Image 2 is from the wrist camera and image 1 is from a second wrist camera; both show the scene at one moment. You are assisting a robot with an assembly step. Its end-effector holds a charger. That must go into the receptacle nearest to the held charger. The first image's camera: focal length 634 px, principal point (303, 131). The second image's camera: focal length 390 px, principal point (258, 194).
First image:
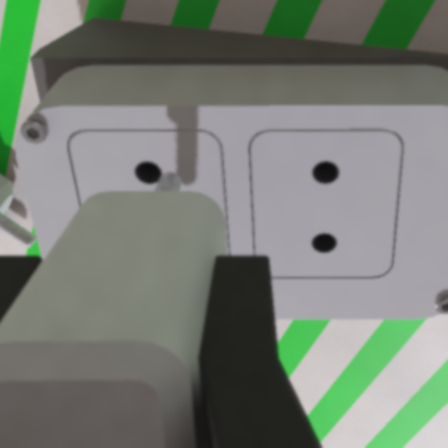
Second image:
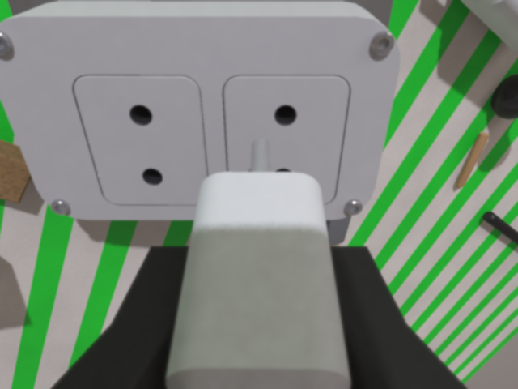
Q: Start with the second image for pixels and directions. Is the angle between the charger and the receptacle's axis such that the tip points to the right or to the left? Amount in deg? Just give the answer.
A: 1° right

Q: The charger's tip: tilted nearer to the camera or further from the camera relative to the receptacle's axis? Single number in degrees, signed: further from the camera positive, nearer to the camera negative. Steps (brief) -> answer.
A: If it were straight, the charger would be seen about 32° from end-on
It's seen about 41° from end-on
Its rear end leans 41 - 32 = 9° further from the camera, so its tip points nearer to the camera
Final answer: -9

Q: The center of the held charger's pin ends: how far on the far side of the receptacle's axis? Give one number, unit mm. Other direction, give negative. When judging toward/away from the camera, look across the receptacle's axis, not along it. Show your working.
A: The second image: tip at (260, 174), receptacle at (284, 147)
The first image: tip at (174, 222), receptacle at (153, 209)
Let g be the gap along the axis, d the offset away from the second image's camera, and s the offset to the right in the second image
s ≈ -6.6 mm
In the second image it looks 6.1 mm out along the axis: 0.48 g + 0.88 d + 0.06 s = 6.1
In the first image it looks 1.4 mm out along the axis: 0.62 g - 0.71 d + 0.34 s = 1.4
Solving: g = 8.8 mm, d = 2.6 mm
Final answer: +2.6
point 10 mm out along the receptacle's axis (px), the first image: (143, 238)
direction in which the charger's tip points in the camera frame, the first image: [-0.01, -0.35, 0.94]
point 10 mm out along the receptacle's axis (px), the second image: (286, 166)
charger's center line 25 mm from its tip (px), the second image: (259, 250)
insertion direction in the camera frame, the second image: [0.00, -0.58, 0.82]
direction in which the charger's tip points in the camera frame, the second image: [0.01, -0.69, 0.72]
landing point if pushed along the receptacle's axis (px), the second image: (260, 157)
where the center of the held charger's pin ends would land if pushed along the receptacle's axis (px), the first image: (181, 198)

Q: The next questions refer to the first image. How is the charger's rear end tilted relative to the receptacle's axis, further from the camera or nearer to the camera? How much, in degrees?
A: 8° nearer

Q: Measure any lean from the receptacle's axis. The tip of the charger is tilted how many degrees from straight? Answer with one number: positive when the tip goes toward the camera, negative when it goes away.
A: -8°
